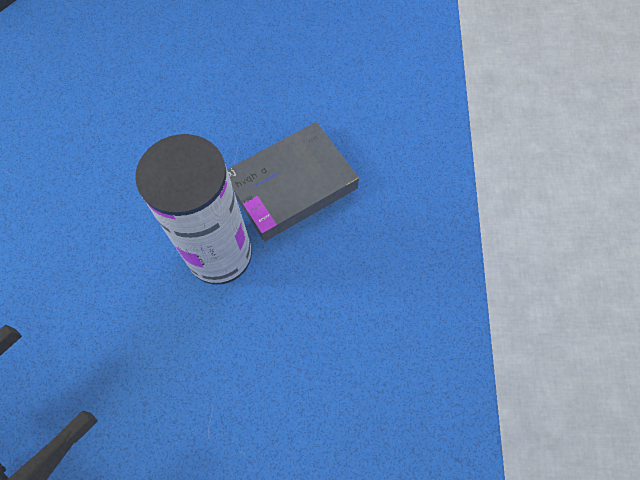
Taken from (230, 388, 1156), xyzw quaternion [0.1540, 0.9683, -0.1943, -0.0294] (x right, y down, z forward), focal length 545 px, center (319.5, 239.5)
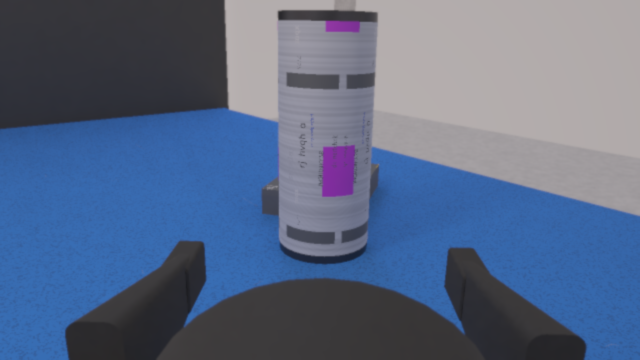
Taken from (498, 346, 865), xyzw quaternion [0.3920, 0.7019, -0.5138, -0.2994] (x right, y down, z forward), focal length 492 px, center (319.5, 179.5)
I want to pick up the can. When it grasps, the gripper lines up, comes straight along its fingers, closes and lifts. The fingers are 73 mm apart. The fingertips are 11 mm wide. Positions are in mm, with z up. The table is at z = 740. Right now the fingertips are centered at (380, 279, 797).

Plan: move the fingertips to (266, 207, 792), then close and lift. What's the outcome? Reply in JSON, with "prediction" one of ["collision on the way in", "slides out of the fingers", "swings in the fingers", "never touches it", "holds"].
{"prediction": "holds"}

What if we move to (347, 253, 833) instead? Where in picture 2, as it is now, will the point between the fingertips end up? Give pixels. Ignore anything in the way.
(311, 121)
